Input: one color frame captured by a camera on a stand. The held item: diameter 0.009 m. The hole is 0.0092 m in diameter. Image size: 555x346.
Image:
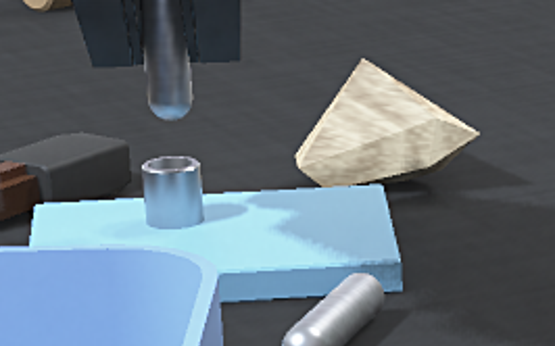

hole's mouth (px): x=170, y=163
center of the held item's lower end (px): x=172, y=119
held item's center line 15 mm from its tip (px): x=165, y=45
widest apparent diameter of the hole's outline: 45 px
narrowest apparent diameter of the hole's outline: 12 px
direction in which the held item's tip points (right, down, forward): [0.02, 0.91, 0.41]
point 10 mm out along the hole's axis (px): x=166, y=115

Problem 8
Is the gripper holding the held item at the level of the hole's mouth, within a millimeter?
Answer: no
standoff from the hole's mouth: 10 mm
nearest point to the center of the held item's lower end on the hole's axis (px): x=166, y=115
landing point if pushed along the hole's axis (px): x=175, y=167

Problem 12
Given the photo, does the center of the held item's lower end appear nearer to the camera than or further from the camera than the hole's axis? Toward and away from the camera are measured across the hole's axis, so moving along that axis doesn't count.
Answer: nearer

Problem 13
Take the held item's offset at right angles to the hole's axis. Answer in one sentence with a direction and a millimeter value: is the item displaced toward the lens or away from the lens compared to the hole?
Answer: It is displaced 3 mm toward the lens.

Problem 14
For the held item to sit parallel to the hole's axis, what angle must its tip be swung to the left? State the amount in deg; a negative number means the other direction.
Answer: 0
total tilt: 0°
